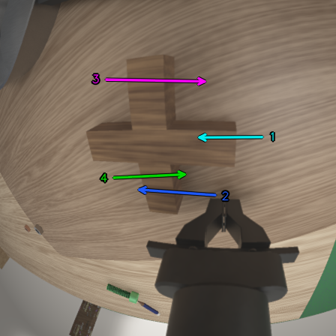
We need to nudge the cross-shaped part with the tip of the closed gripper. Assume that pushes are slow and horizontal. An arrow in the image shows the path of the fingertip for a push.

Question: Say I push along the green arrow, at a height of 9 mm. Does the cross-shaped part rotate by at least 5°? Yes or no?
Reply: Yes
